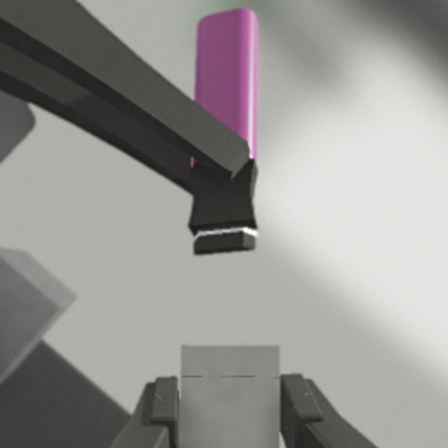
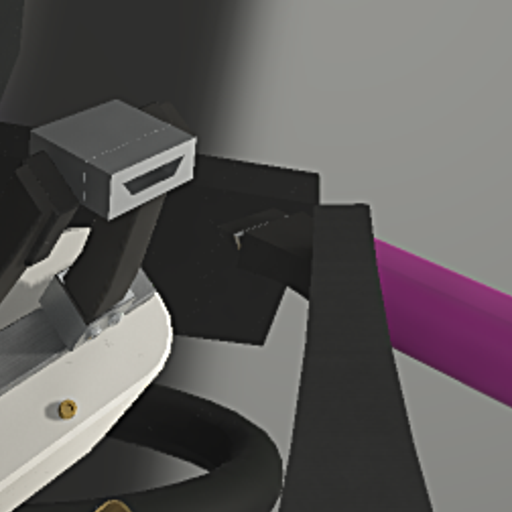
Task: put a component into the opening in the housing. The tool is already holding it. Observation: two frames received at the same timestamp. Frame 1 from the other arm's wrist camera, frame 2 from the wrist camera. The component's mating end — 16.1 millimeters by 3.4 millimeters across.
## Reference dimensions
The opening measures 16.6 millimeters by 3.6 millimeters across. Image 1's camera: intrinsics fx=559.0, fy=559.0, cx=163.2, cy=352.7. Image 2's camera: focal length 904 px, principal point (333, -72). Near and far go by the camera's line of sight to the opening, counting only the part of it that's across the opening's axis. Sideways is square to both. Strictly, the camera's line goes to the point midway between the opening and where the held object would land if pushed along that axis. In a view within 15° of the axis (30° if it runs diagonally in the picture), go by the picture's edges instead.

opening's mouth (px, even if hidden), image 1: (230, 349)
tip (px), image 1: (222, 250)
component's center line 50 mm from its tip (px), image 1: (225, 78)
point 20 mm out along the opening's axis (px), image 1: (231, 268)
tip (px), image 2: (244, 225)
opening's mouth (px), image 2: (154, 177)
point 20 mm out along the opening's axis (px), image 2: (230, 217)
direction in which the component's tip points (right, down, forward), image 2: [-0.81, -0.17, 0.56]
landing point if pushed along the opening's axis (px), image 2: (146, 173)
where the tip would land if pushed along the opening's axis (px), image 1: (220, 350)
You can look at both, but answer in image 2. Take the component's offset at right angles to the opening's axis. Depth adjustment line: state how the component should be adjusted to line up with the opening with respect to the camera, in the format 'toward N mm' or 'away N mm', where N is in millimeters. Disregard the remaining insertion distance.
away 3 mm
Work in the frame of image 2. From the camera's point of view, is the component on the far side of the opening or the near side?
The near side
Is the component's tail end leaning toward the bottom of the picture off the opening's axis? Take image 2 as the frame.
no
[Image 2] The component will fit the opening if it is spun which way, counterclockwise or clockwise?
counterclockwise
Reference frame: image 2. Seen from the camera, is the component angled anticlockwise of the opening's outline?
No
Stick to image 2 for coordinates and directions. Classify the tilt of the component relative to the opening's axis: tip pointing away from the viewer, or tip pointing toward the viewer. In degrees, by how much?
away, 2°
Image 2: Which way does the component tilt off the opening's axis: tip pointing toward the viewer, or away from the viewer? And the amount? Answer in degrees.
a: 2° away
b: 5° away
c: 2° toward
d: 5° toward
a
